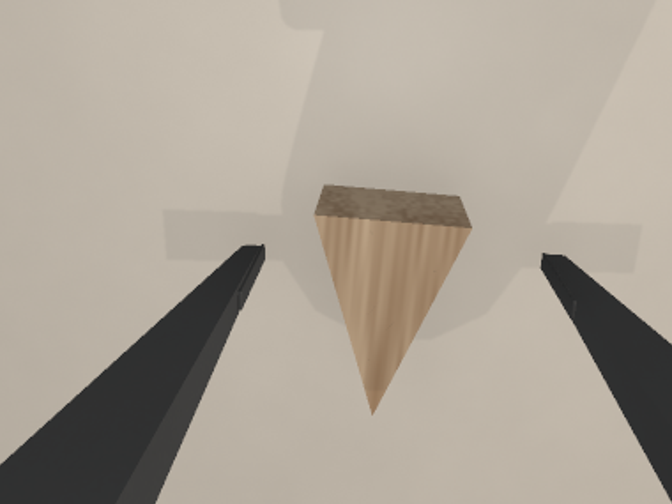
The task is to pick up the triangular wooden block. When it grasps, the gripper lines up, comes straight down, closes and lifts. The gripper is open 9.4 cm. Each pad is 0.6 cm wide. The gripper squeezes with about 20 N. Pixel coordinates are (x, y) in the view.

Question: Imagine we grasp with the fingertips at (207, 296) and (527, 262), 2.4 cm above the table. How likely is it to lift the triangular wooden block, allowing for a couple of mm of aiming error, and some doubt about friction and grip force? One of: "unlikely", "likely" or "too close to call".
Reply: unlikely
